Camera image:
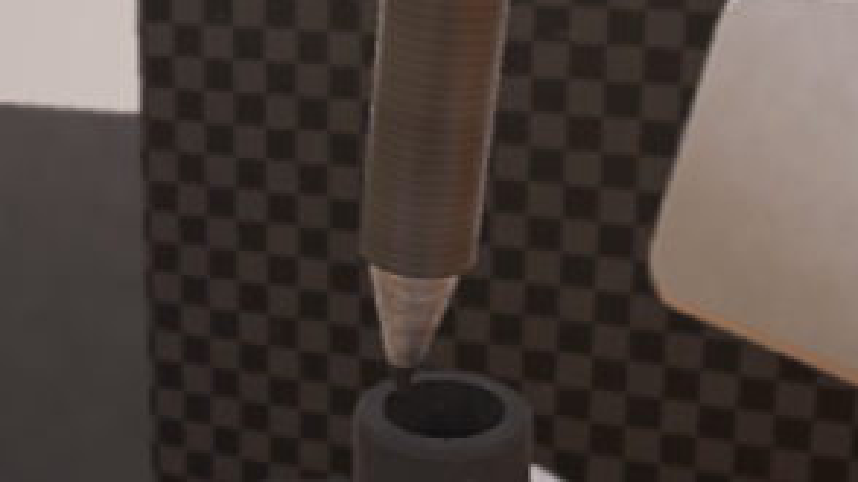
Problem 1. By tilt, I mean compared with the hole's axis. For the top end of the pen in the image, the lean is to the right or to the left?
right
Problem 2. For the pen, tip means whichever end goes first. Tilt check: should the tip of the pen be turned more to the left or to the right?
right
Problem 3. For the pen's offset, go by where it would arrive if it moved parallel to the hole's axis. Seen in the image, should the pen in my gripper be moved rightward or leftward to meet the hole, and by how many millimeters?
Rightward, 3.0 mm
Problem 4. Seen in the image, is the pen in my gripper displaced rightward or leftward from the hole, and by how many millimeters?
Leftward, 3.0 mm
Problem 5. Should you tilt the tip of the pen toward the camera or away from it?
toward
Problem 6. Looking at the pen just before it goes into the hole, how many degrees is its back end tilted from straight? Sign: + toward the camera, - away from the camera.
+7°
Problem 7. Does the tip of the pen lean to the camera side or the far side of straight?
It leans to the far side, by 7°.
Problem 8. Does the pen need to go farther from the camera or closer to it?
Closer to the camera, by 1.7 mm.
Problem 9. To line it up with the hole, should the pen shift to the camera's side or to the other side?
the camera's side
